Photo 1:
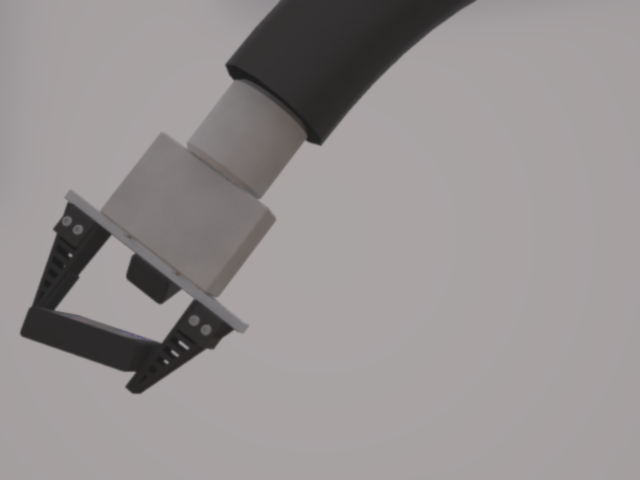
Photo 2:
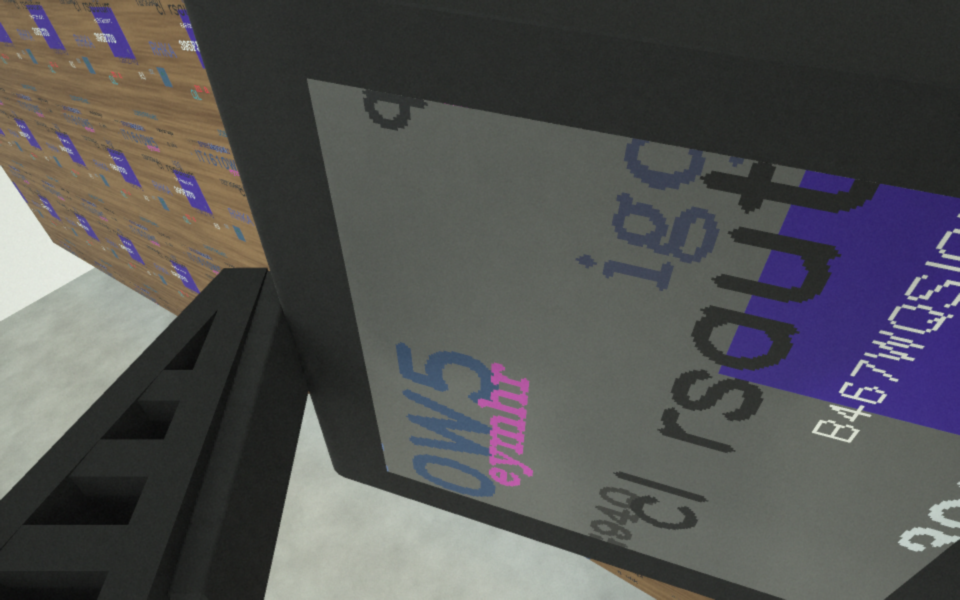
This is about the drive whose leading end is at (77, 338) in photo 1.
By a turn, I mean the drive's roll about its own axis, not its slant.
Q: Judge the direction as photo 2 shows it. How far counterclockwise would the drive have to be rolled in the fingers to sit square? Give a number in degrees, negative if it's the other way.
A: 19
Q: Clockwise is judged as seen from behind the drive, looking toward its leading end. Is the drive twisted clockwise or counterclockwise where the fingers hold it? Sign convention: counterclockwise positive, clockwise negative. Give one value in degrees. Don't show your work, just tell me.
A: -19
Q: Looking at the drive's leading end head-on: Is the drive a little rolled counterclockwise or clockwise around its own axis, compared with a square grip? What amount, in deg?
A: 19° counterclockwise
